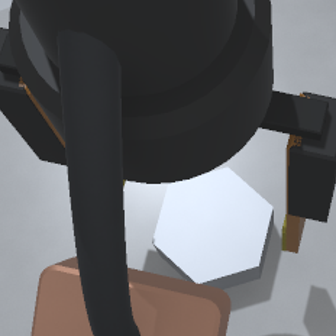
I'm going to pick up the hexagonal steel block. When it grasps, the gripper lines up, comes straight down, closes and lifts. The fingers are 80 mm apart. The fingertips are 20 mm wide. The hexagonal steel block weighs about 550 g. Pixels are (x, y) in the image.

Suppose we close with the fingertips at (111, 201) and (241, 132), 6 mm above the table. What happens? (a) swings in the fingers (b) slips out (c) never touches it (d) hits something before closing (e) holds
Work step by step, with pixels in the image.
Way in: clear.
Between the pads: nothing. They close 5 mm to the side of it.
Answer: c
